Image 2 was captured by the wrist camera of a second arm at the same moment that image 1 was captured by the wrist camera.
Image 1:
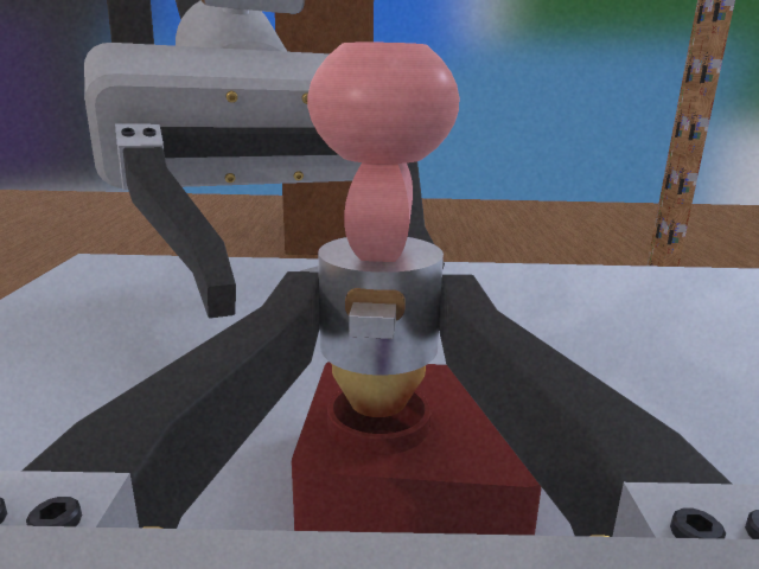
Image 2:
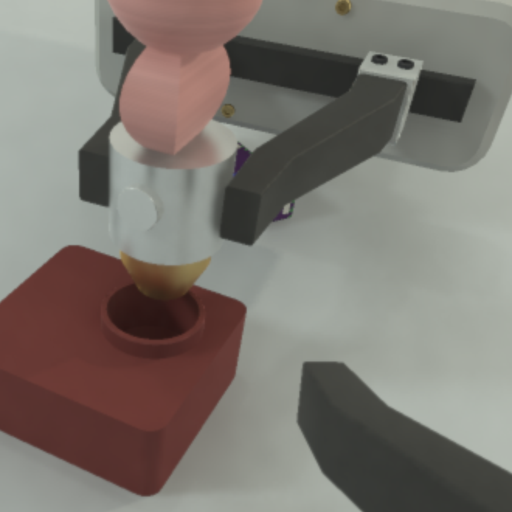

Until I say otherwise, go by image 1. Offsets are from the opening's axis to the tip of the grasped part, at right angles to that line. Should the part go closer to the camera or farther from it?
Farther
